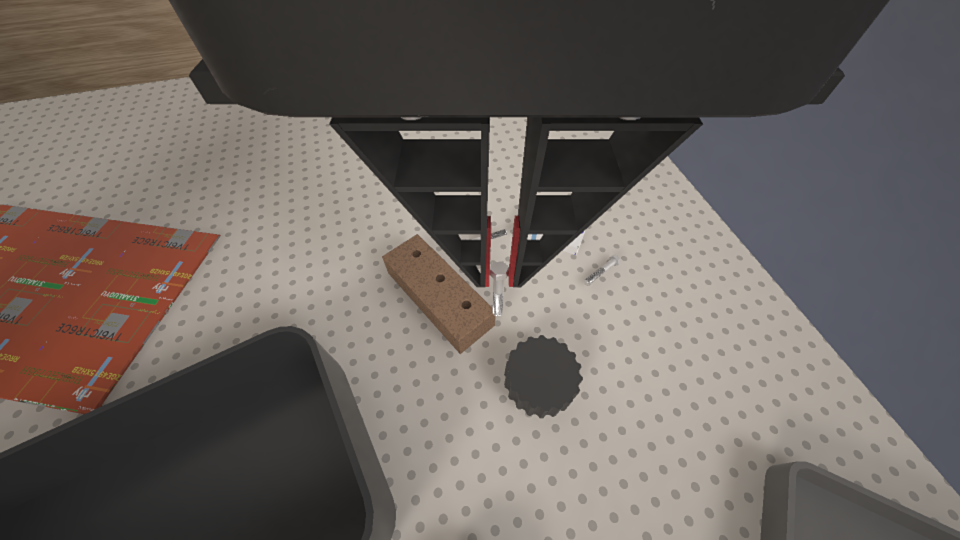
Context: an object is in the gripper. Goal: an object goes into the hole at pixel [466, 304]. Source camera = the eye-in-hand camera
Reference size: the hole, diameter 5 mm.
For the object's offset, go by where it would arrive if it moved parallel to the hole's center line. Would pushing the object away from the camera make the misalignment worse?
No

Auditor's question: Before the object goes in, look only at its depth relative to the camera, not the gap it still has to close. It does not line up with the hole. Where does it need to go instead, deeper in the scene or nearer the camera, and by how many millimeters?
Deeper in the scene, 23 mm

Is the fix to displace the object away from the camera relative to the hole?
Yes

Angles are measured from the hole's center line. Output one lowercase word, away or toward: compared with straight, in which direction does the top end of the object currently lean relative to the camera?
away

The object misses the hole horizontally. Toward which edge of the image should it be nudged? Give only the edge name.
left
